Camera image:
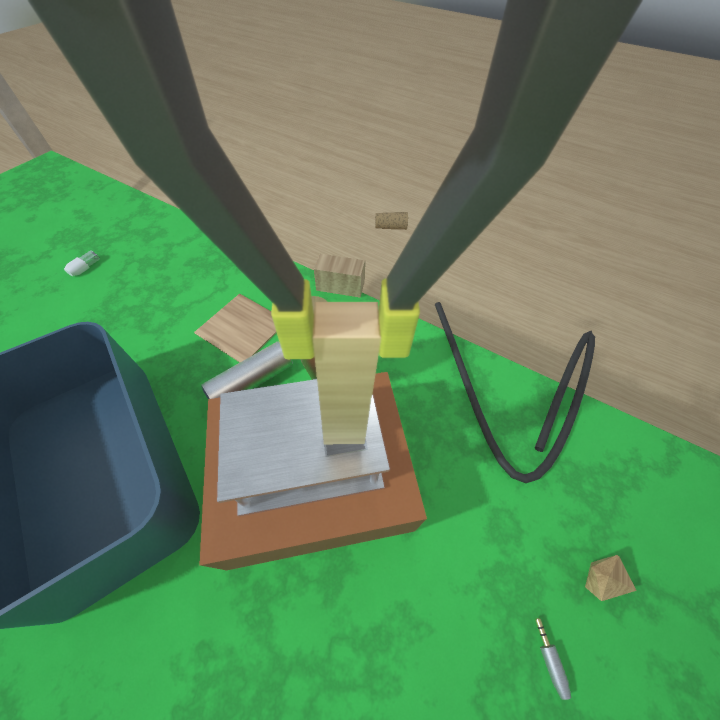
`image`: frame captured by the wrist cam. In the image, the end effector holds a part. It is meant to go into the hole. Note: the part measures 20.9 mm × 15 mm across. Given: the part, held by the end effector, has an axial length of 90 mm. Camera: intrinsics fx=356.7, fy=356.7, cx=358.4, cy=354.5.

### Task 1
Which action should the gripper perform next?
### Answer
Twist the part 9° counterclockwise, as seen from its rear end. Then slide it straight in.
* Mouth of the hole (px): (344, 438)
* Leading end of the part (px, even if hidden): (344, 430)
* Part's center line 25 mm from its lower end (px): (344, 409)
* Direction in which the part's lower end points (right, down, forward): [-0.04, 0.57, 0.82]
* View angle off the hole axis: 21°
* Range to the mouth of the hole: 20.2 cm
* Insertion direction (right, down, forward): [-0.02, 0.56, 0.83]
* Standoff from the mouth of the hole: 11.0 mm
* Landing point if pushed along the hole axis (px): (344, 438)
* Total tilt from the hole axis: 2°
